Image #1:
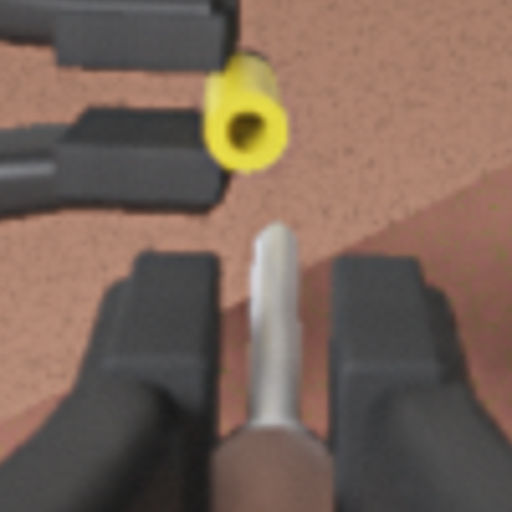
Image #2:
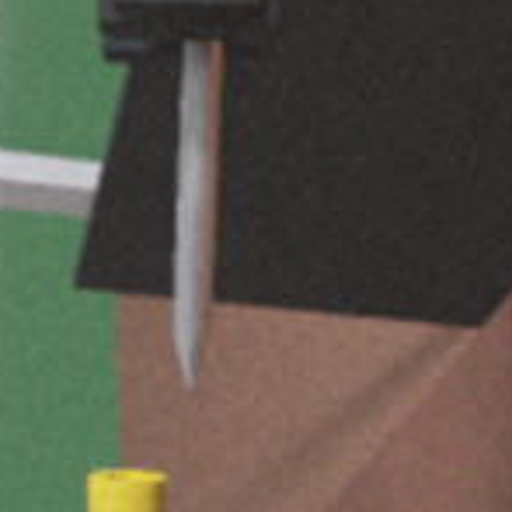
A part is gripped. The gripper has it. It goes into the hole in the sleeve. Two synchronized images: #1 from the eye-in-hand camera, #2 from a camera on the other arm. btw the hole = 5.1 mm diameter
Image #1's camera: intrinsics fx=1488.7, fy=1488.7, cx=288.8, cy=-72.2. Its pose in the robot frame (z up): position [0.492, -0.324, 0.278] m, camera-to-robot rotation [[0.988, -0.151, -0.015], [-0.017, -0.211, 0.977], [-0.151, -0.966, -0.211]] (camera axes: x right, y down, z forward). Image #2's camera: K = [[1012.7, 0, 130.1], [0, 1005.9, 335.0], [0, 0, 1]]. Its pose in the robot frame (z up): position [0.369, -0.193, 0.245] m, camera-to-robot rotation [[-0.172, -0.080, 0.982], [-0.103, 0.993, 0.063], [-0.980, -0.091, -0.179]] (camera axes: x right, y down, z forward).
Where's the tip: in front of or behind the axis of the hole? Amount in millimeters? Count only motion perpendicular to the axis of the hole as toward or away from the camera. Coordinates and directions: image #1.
behind, 7.5 mm
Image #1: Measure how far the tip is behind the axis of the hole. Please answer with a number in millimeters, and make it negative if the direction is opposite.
7.5
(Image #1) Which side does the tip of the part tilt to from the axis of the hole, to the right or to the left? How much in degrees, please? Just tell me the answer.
right, 4°
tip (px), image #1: (278,225)
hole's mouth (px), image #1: (247,131)
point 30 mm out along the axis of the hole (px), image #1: (258,222)
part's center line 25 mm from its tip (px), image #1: (275,321)
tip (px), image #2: (190,388)
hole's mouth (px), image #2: (127,476)
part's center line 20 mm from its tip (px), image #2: (196,218)
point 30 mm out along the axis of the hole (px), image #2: (134,215)
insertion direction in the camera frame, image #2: [-0.02, 1.00, 0.02]
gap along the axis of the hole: 10.1 mm
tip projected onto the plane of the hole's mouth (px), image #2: (188,473)
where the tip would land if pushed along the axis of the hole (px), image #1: (273,194)
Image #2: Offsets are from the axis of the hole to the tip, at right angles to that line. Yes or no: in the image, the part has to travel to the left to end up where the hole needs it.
Yes
